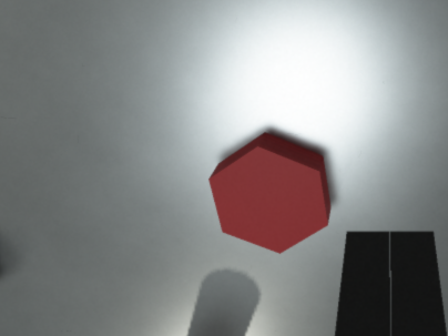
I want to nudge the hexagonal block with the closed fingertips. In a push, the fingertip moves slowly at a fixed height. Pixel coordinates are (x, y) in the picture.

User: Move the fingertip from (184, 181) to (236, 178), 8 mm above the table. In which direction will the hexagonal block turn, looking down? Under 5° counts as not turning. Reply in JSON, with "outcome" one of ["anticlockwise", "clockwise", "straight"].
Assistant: {"outcome": "clockwise"}

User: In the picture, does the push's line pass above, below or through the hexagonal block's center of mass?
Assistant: Above it

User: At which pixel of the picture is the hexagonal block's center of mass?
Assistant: (272, 194)
